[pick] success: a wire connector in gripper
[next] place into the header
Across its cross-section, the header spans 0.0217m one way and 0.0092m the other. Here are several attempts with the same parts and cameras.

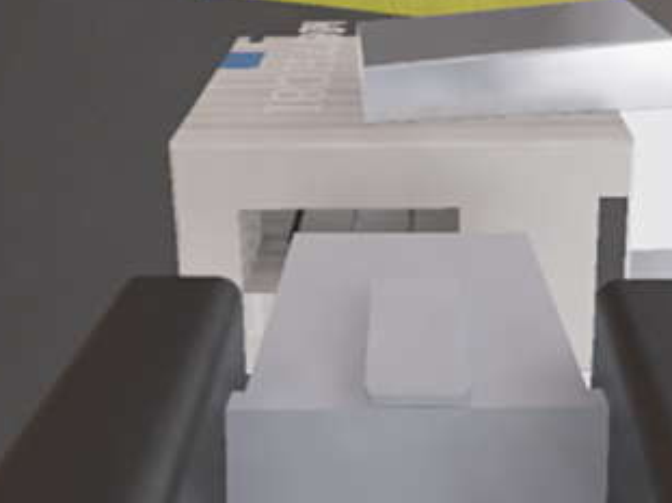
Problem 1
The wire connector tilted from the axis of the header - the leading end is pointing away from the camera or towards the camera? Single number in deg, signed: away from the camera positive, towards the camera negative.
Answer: 9
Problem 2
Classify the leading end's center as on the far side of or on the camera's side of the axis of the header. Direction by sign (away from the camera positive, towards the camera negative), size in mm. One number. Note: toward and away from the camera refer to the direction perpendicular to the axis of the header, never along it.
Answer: -2
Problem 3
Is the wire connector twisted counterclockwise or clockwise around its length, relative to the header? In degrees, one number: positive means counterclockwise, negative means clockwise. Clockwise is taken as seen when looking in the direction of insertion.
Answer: -1
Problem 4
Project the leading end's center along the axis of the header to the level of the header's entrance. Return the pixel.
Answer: (411, 238)

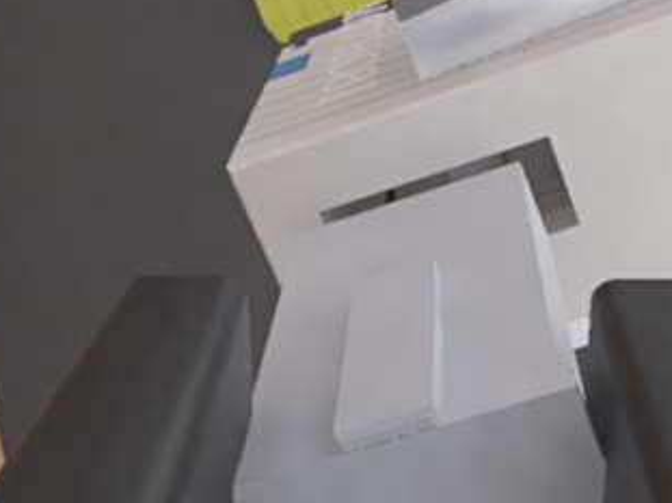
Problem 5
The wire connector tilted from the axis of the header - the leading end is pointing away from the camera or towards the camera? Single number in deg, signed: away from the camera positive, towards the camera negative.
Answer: -2
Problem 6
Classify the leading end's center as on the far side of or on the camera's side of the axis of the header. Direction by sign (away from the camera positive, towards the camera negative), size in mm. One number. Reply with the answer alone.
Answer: 1
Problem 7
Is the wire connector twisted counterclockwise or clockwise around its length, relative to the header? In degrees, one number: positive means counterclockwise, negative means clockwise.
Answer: 0
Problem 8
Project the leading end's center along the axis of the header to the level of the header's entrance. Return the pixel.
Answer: (423, 233)

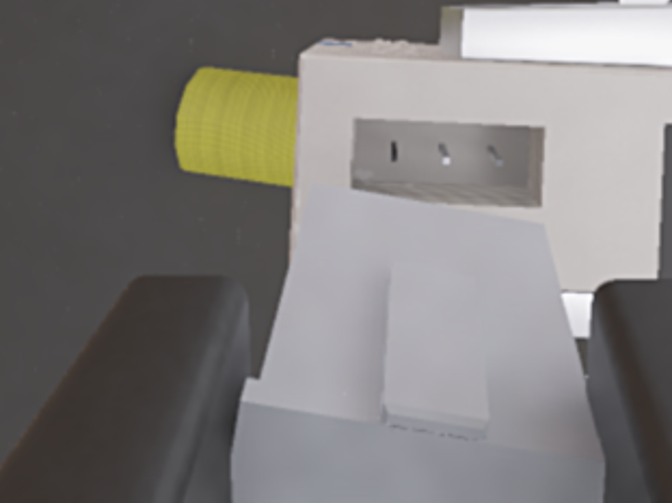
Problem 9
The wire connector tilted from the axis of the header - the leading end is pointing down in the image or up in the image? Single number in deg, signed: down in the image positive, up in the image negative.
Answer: -15
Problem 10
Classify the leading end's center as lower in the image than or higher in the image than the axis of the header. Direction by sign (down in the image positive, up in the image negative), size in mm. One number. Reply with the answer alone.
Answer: 4
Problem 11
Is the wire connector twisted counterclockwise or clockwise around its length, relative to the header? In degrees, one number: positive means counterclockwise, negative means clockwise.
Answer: -8
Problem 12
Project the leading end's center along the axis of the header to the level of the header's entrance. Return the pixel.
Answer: (414, 195)

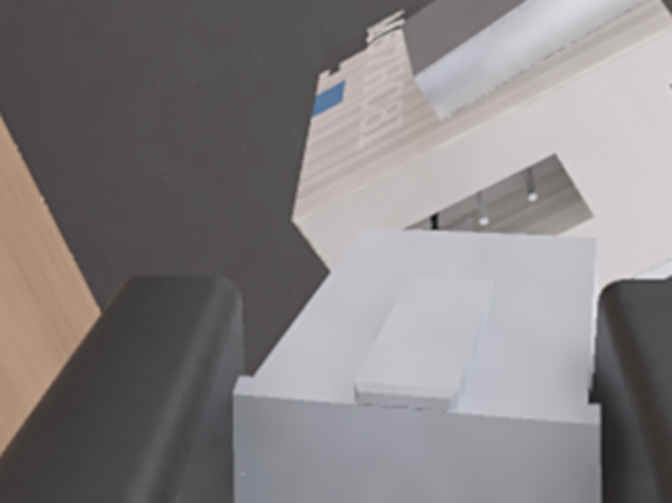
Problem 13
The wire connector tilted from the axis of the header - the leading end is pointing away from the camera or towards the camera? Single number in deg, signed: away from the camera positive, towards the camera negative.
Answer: 16
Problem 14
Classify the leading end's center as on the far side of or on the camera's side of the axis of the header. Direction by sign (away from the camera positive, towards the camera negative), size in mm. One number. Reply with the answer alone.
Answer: -5
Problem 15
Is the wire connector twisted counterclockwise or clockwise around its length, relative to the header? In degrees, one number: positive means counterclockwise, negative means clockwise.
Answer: -27
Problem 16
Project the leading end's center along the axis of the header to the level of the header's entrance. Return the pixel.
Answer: (469, 189)

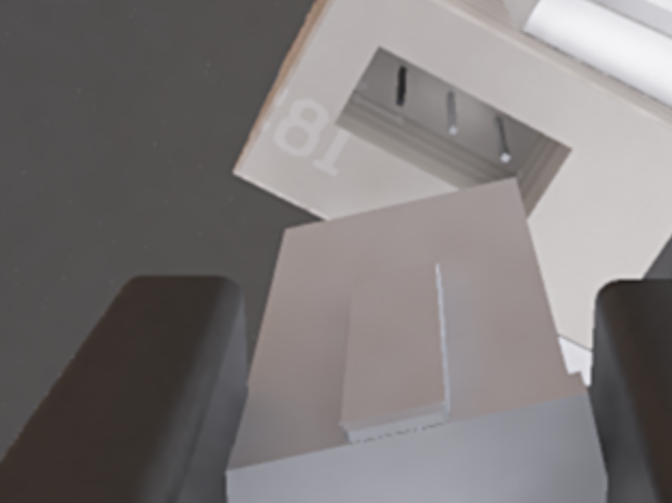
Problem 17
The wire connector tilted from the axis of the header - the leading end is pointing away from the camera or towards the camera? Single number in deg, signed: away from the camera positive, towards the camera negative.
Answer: 0
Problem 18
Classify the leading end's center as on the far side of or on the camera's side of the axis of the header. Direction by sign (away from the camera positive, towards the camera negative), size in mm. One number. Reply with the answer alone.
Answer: 6
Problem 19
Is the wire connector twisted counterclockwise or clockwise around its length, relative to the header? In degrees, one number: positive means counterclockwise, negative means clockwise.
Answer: 43
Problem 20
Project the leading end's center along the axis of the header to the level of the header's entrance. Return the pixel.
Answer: (412, 198)

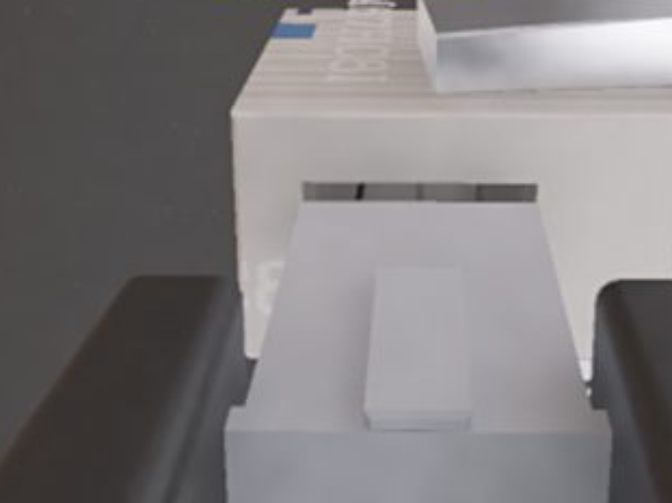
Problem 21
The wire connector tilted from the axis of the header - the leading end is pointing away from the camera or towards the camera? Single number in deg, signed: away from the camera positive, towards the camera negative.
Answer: 0
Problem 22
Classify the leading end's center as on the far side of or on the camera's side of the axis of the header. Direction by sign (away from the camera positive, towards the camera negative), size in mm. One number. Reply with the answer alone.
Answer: 0
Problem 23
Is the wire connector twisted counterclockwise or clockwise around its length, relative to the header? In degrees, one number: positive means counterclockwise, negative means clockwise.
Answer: 0
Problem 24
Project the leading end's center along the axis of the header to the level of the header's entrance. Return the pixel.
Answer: (419, 228)

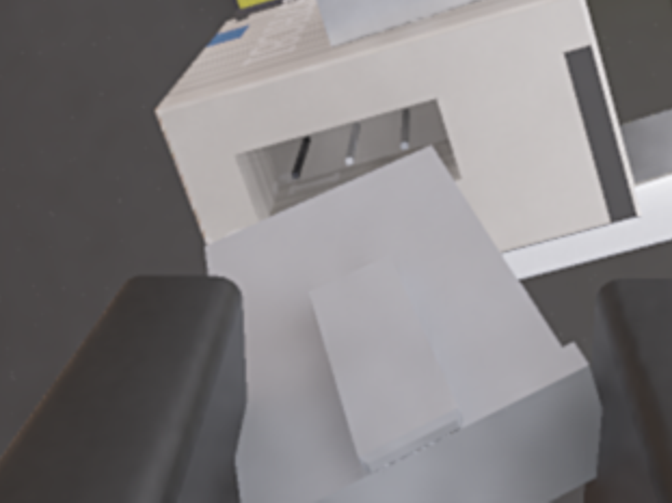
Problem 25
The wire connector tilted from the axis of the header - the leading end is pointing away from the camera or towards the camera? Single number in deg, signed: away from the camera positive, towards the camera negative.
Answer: -2
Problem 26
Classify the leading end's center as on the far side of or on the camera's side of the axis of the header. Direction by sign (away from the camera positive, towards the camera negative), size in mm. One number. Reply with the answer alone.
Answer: 0
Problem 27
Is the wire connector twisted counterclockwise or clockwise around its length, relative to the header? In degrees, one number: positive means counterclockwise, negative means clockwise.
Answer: 2
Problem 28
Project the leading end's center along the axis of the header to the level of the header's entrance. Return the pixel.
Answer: (348, 166)

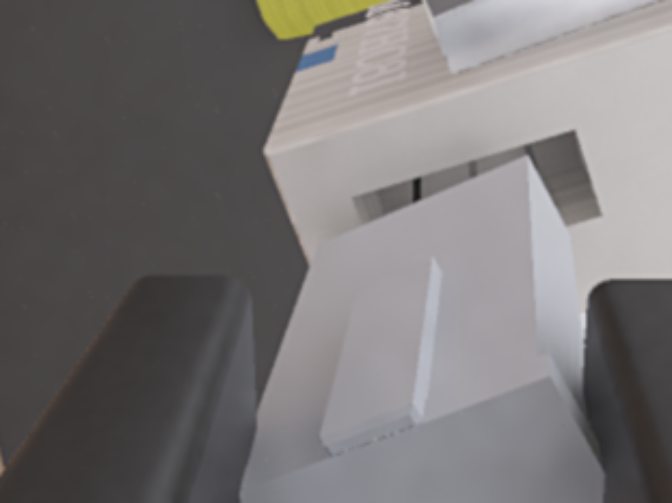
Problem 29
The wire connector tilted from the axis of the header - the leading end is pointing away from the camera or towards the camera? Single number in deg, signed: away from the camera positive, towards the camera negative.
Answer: -1
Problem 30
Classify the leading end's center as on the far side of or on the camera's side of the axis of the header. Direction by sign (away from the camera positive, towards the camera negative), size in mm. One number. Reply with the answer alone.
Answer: 1
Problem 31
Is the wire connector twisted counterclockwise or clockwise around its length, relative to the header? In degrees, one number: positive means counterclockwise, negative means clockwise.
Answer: 9
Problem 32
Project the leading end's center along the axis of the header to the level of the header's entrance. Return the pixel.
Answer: (441, 218)
